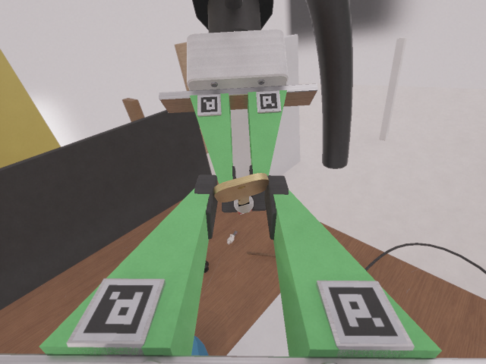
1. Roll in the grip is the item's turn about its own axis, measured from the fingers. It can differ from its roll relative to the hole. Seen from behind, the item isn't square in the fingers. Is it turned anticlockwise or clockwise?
anticlockwise
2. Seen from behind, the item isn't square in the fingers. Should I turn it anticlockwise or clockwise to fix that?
clockwise
